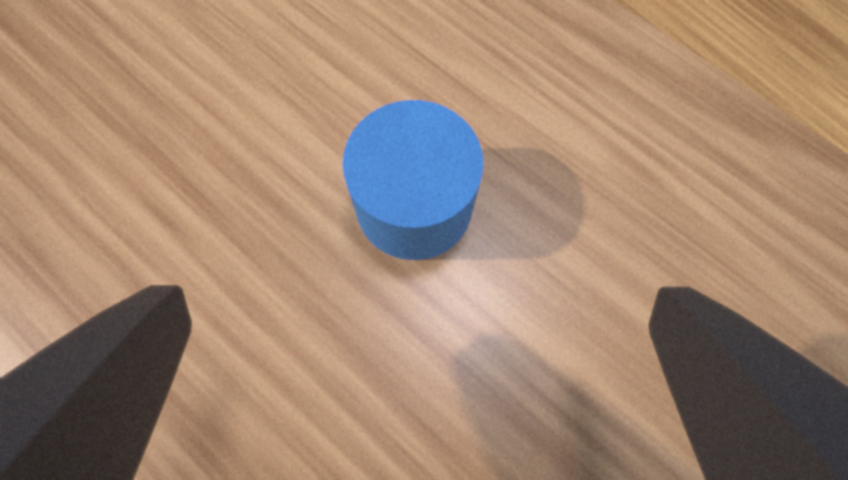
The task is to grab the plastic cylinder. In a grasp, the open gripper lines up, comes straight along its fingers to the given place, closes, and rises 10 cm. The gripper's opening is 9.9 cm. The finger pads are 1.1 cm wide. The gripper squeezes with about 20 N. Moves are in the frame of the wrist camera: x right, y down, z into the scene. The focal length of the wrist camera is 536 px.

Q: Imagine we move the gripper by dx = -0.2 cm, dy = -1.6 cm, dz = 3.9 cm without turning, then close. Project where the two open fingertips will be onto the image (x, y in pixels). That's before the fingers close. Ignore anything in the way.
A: (239, 232) and (587, 233)

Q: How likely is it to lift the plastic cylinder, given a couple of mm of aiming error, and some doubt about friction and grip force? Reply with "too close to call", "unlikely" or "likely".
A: unlikely

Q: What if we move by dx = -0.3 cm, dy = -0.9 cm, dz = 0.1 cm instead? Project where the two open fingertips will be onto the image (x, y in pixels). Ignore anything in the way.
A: (176, 263) and (637, 265)

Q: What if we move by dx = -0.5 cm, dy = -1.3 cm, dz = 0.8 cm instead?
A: (179, 244) and (614, 246)
